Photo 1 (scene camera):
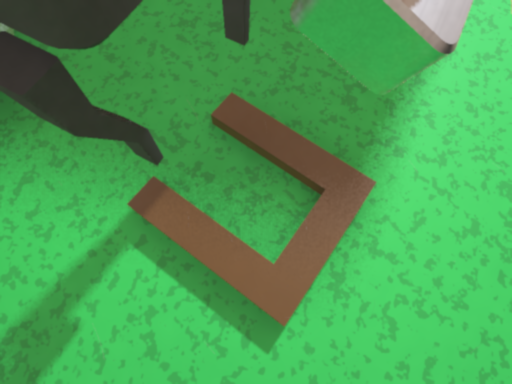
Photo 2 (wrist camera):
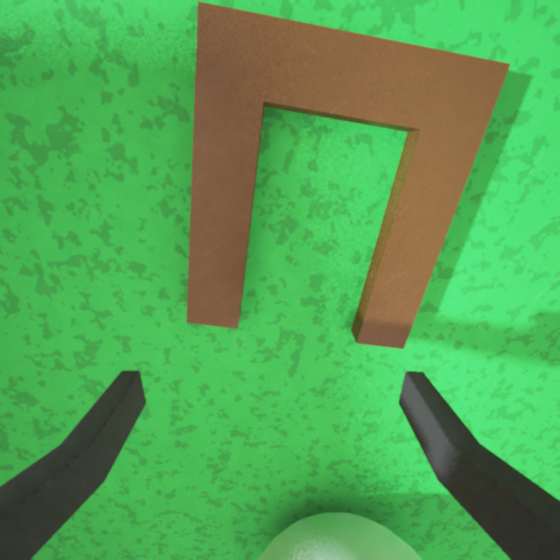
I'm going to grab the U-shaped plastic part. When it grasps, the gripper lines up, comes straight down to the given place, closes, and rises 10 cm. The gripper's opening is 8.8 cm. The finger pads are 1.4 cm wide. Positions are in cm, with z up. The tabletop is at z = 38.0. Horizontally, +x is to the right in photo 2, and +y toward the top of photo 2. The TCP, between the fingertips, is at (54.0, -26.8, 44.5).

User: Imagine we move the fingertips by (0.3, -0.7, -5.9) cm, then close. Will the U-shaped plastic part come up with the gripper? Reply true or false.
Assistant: false

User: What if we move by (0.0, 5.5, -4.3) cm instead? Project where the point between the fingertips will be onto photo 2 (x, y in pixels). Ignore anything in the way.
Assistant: (272, 203)

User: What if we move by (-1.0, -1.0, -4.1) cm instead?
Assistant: (254, 342)

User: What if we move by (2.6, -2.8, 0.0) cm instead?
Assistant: (343, 444)

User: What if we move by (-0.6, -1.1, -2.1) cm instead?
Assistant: (258, 372)

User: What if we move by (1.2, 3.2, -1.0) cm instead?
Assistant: (310, 289)

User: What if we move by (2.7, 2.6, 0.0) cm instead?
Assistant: (361, 320)

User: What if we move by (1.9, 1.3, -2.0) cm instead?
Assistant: (322, 324)

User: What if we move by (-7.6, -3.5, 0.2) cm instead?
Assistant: (71, 466)
